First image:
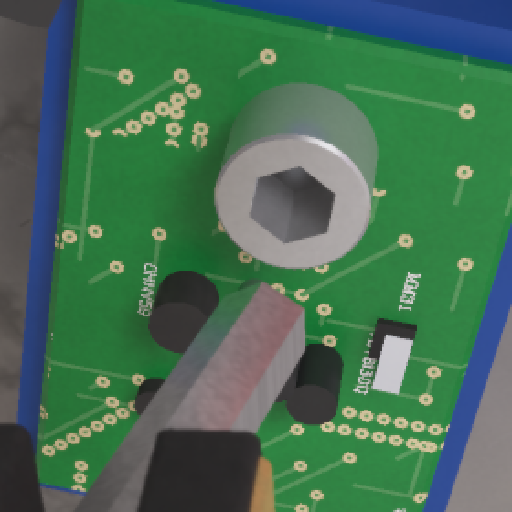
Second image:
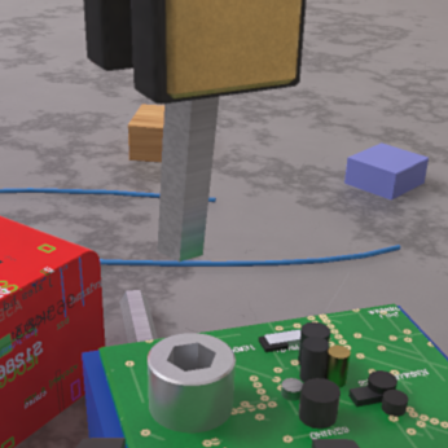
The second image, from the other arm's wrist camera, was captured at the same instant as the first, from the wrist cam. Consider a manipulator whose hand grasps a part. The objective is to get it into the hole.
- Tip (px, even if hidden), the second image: (180, 247)
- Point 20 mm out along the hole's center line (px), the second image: (192, 267)
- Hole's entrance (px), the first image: (292, 205)
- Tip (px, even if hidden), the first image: (267, 319)
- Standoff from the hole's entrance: 24.5 mm
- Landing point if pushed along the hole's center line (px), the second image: (180, 358)
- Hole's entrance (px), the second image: (191, 356)
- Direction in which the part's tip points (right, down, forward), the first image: [0.30, -0.55, 0.78]
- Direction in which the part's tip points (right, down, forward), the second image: [-0.11, 0.71, 0.70]

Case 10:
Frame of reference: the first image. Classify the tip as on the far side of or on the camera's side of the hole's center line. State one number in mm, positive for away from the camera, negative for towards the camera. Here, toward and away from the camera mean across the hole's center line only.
-2.2

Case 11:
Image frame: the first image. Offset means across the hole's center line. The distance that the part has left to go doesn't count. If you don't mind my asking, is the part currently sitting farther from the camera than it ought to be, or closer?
closer
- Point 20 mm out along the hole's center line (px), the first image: (270, 311)

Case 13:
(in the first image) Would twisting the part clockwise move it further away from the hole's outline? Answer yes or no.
No

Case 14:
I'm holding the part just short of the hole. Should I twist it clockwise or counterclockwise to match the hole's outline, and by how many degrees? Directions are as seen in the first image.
Clockwise, 12.0 degrees.
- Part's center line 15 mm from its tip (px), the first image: (210, 408)
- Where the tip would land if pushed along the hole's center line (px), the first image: (294, 188)

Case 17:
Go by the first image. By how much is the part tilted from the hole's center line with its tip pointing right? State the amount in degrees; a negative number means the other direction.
13.0

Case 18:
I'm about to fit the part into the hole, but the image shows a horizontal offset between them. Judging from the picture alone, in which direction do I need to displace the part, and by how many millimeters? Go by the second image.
Right, 2.1 mm.

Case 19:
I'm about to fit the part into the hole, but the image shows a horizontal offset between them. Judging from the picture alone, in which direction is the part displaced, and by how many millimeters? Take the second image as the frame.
Left, 2.1 mm.
